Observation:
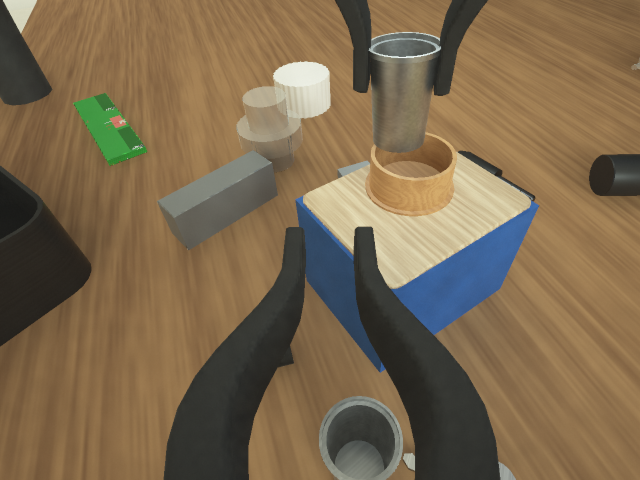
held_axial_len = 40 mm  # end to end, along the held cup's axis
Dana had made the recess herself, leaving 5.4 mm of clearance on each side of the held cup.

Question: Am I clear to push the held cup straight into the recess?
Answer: No. Tilt the held cup's top 3° closer to the camera, pivoting on its lower end. Move the held cup 7.2 mm right and 7.0 mm closer to the camera. Then slide it straight in.
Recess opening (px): (413, 153)
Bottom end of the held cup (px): (398, 139)
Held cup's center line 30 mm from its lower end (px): (402, 70)
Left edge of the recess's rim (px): (375, 150)
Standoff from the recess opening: 2.1 mm
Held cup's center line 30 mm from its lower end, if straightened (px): (405, 72)
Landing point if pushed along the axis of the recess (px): (398, 143)
